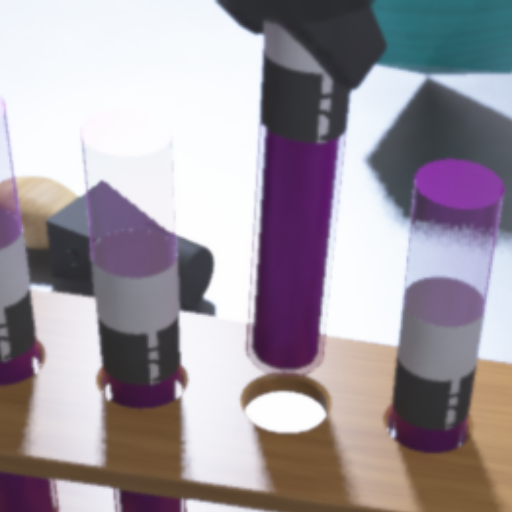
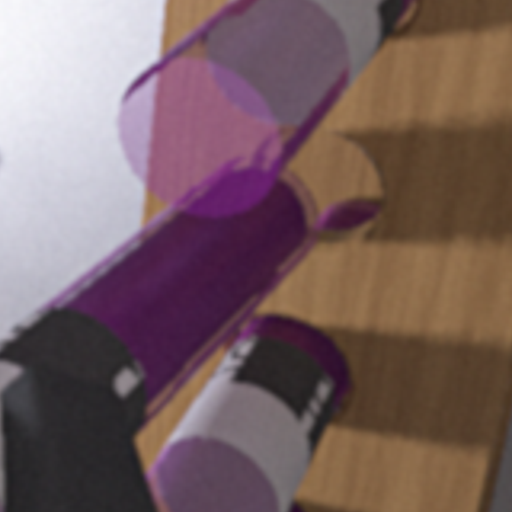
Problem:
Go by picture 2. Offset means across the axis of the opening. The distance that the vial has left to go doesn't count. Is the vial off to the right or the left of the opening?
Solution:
It's off to the left.

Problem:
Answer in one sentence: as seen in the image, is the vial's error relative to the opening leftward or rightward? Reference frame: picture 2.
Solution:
Its error is leftward.

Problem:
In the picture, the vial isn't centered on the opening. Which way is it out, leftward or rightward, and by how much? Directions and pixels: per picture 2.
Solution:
Leftward, 4.0 mm

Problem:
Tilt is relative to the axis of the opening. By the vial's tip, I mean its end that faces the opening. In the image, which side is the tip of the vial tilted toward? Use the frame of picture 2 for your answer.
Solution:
Right

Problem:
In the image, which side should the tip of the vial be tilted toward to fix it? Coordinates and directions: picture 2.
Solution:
Left

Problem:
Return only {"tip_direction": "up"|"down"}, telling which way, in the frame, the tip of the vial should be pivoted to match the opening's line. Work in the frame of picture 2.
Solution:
{"tip_direction": "up"}

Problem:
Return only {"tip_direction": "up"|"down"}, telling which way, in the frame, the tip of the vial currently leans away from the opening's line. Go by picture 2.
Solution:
{"tip_direction": "down"}
